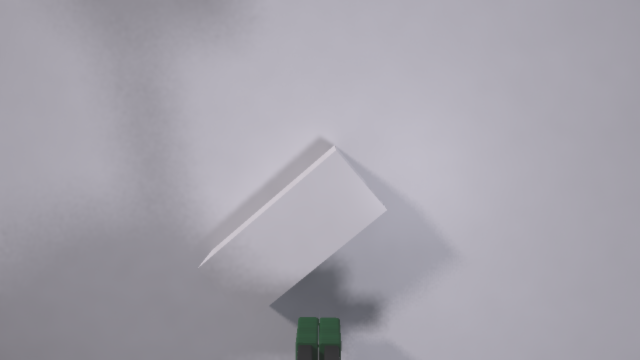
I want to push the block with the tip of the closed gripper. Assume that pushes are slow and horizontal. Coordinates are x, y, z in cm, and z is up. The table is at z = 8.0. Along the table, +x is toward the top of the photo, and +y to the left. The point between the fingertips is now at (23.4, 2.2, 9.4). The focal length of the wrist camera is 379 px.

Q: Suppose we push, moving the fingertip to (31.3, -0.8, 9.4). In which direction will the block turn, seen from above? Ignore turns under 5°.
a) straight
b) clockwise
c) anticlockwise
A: c

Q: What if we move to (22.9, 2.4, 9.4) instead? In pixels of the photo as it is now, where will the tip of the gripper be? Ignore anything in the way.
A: (314, 340)

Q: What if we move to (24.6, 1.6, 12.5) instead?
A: (334, 349)
